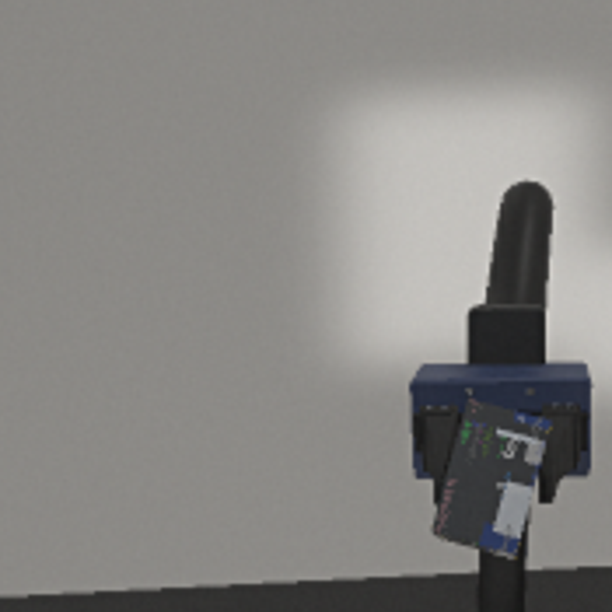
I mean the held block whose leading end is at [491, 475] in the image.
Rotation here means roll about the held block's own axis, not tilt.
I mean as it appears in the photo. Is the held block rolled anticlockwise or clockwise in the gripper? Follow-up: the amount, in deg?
Clockwise, 15°

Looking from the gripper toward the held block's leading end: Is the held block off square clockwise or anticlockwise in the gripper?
Anticlockwise

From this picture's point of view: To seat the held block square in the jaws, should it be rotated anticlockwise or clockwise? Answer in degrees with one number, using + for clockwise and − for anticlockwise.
-15

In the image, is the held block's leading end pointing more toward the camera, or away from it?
Toward
